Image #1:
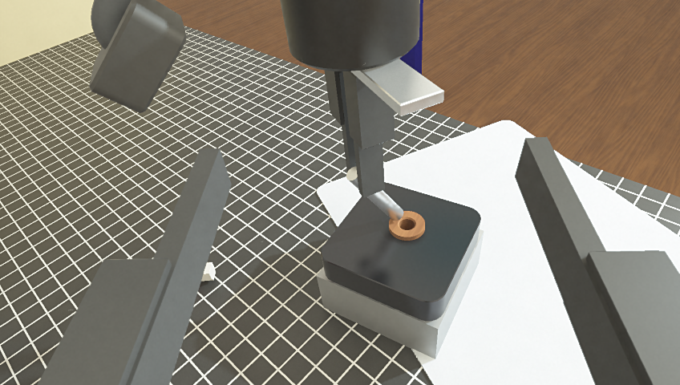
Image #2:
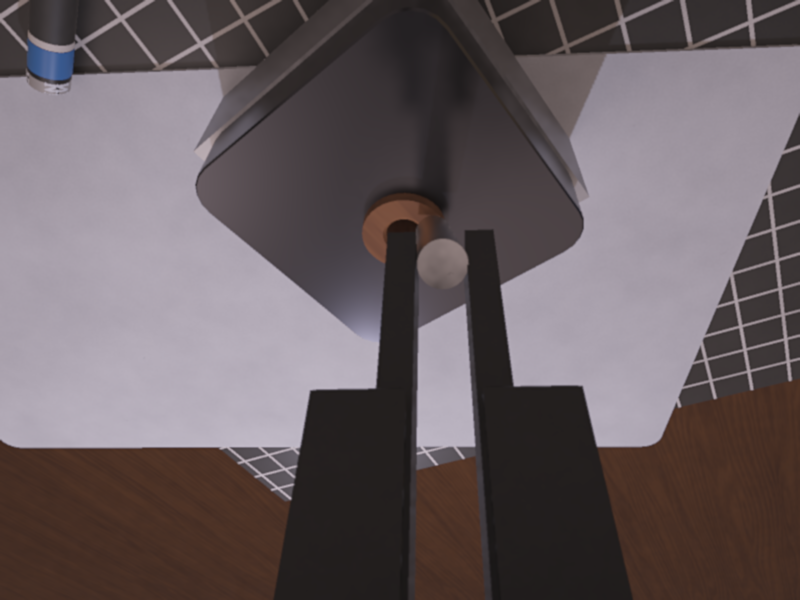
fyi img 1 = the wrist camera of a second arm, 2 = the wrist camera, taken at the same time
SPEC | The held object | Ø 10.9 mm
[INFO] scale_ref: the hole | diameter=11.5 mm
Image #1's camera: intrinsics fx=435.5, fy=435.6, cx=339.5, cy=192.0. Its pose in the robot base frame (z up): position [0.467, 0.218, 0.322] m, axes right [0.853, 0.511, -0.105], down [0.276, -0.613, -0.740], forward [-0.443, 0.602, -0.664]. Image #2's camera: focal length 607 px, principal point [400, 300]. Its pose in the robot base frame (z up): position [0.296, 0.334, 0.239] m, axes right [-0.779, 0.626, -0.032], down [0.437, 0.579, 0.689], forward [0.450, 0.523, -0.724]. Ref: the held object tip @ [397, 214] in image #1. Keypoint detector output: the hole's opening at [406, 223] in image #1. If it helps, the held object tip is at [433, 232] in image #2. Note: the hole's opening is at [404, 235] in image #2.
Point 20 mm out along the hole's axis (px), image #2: [402, 277]
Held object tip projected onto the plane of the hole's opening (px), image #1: [397, 217]
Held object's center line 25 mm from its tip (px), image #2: [436, 243]
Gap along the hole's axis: 2.9 mm
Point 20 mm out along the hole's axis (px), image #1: [406, 204]

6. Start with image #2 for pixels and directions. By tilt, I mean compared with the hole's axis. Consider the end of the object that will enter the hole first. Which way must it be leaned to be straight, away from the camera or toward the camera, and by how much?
Toward the camera, 31°

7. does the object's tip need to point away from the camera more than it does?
no
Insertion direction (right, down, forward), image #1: [0.10, 0.74, 0.66]

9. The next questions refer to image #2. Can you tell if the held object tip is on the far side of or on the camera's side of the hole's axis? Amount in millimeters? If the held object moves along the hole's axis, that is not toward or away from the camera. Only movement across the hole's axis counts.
3.4 mm to the camera's side

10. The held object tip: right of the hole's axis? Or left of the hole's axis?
Right

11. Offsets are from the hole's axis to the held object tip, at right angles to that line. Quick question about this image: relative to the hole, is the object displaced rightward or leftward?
It's displaced rightward.
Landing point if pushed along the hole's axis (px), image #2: [433, 227]
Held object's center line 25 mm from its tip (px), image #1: [380, 198]

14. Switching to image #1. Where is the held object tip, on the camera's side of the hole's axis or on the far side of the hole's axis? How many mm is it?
6.7 mm to the far side

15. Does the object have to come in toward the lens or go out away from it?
in
